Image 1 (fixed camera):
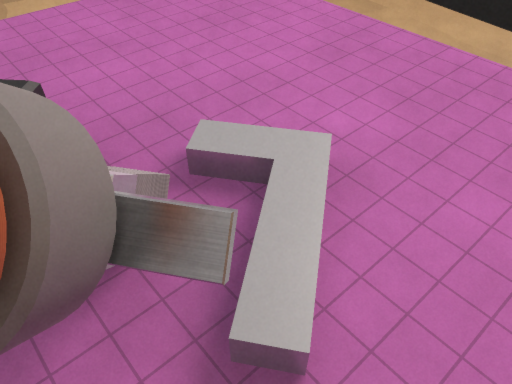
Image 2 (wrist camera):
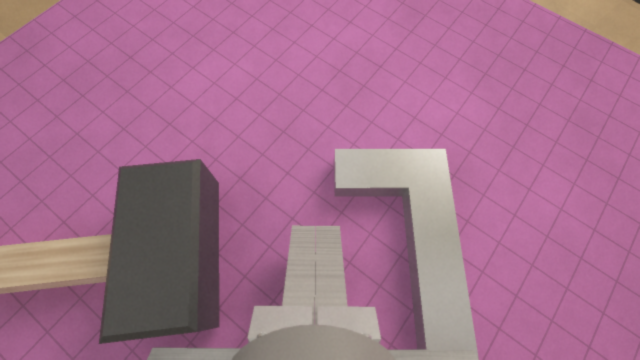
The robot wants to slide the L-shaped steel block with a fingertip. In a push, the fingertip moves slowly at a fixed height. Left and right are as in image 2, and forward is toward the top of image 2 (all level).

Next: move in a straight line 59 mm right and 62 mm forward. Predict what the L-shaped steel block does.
It slides, and turns clockwise by about 35° (seen from above).

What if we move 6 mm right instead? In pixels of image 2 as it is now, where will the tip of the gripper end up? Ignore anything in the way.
(326, 242)

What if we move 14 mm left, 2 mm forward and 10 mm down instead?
(292, 241)

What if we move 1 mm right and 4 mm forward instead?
(318, 235)
